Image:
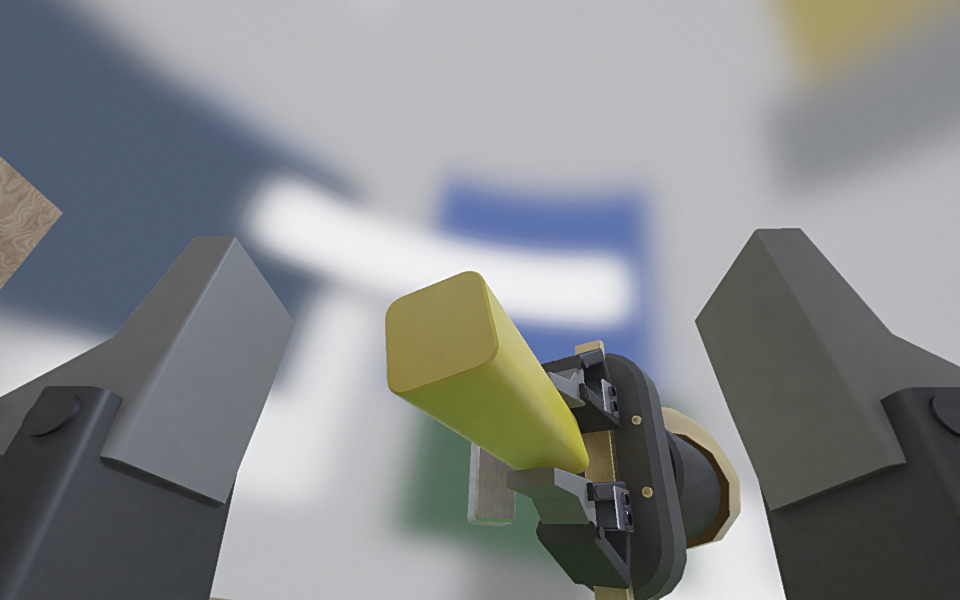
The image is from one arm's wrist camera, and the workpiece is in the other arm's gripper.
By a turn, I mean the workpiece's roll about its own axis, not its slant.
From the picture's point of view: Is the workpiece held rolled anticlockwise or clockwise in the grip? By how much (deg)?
14° anticlockwise
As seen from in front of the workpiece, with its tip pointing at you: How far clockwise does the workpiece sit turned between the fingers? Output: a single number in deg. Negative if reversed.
-14
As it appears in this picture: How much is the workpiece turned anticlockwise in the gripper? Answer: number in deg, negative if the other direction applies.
14
